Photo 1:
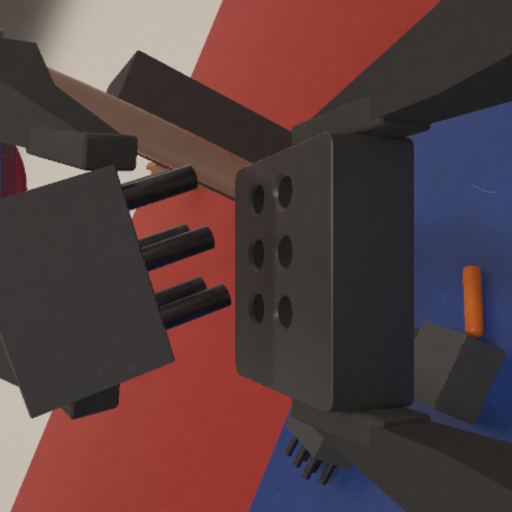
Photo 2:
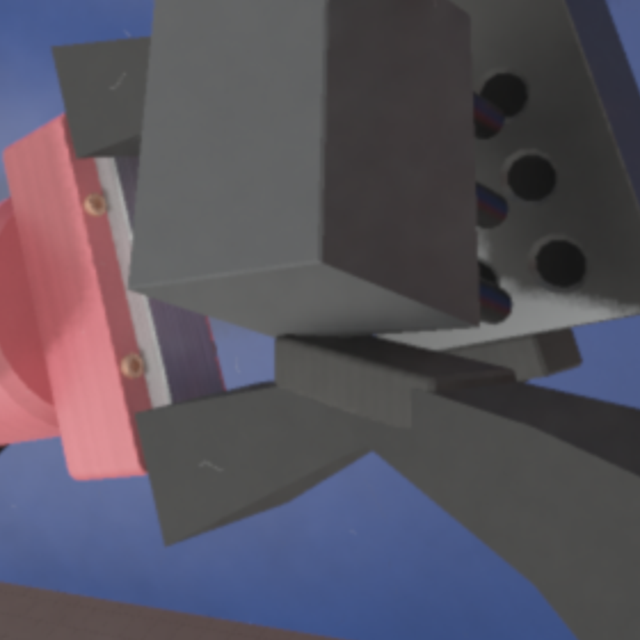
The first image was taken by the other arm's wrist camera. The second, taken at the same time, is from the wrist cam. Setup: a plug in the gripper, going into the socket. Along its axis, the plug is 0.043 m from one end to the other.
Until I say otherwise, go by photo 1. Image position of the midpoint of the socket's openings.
[268, 252]
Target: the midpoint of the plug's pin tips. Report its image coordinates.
[197, 235]
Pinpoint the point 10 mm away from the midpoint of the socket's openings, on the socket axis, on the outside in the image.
[224, 252]
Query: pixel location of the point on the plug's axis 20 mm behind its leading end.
[106, 267]
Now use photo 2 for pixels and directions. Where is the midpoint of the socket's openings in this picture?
[486, 190]
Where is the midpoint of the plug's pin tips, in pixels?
[444, 218]
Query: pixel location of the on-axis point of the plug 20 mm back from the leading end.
[352, 171]
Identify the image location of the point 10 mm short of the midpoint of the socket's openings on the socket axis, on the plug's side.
[453, 192]
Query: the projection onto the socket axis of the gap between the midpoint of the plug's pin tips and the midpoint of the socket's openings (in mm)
15.5
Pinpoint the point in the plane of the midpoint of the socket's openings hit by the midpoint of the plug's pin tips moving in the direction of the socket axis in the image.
[497, 213]
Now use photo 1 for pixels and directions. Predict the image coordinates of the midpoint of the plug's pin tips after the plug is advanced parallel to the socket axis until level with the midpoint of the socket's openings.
[267, 236]
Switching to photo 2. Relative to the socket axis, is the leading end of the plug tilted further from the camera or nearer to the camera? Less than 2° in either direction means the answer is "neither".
Nearer
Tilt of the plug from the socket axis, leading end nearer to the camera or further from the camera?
Nearer
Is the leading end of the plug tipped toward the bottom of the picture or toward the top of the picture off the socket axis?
Down
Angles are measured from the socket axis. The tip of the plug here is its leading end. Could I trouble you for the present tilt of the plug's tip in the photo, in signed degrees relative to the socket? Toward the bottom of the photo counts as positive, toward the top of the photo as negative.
+19°
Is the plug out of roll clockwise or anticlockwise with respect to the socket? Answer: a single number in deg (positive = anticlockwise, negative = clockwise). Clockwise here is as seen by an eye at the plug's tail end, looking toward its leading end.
-7
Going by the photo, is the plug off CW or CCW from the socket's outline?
It's off 7° CW.
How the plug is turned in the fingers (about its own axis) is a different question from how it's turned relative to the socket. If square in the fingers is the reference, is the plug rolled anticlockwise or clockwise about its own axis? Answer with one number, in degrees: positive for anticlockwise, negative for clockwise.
11
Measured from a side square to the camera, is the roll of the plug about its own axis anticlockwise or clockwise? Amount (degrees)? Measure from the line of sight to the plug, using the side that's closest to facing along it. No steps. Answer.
34° anticlockwise
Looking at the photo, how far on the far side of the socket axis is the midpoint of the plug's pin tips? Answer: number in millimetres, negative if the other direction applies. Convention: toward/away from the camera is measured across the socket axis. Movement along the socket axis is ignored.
-1.2
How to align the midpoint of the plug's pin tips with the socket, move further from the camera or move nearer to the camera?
Further
